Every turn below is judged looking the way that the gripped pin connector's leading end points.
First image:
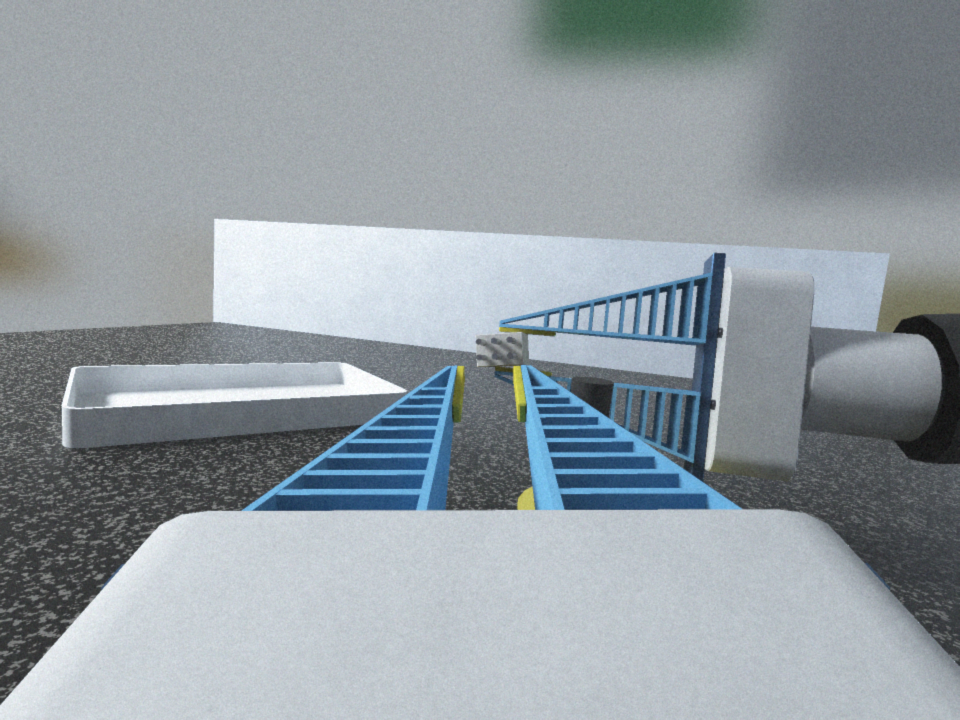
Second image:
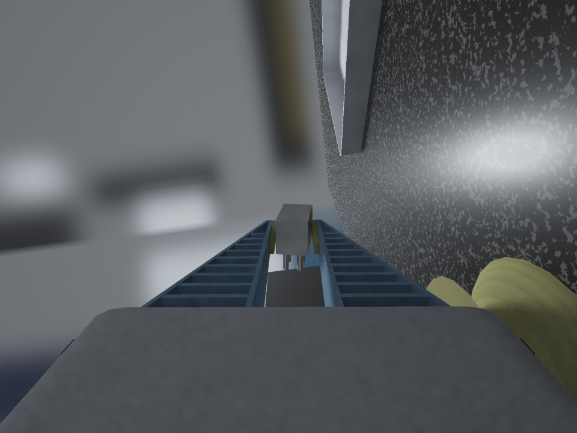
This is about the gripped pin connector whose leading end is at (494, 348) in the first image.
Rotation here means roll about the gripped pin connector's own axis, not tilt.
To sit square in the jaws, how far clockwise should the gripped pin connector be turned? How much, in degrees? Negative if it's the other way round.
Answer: -8
